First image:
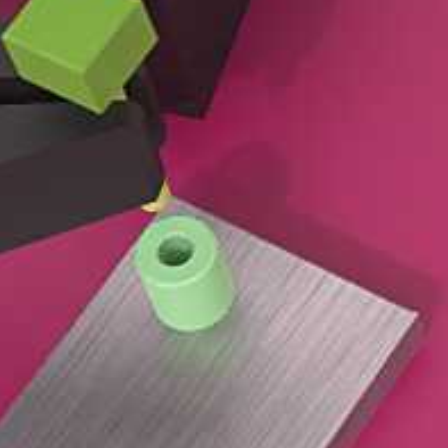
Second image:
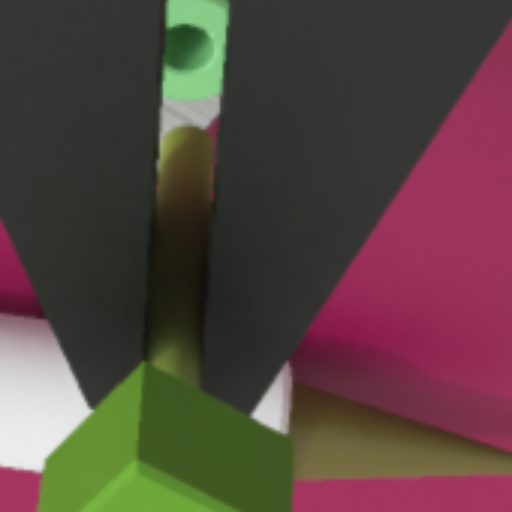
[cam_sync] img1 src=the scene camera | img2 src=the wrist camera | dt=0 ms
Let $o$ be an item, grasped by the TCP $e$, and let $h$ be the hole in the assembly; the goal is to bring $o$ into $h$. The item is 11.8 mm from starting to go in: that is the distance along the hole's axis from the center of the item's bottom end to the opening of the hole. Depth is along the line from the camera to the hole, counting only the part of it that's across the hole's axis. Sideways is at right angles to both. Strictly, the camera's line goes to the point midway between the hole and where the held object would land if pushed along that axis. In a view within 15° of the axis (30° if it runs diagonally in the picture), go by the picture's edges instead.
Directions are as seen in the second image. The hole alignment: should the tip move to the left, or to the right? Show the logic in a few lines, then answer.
Tip at (187, 146), hole at (185, 50)
Gap along the axis ≈ 11.8 mm
Pushed straight in, it lands at (194, 49)
Its miss has a component of 8.6 px to the right
Scale that way ≈ 12.49 px/mm
Offset = 8.6 / 12.49 = 0.7 mm
So: left
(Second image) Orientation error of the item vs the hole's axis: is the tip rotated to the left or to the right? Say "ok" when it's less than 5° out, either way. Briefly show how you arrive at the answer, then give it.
Tip at (187, 146)
30 mm back along its center line: (167, 434)
If it were straight, that would be at (166, 443)
The difference has a component of 0.6 px to the right
At about 15.16 px/mm, that's 0.6 / 15.16 = 0.0 mm
Its back end leans asin(0.0 / 30) = 0° that way
So: ok
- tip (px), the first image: (154, 197)
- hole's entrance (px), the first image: (174, 249)
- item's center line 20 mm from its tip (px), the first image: (114, 111)
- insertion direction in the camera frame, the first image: [0.06, 0.49, 0.87]
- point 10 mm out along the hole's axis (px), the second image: (179, 131)
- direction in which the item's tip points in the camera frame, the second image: [0.10, -0.74, 0.67]
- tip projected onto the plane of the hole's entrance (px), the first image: (174, 245)
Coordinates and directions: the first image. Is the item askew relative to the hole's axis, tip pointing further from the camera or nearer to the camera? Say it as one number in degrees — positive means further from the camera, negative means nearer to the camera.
-1
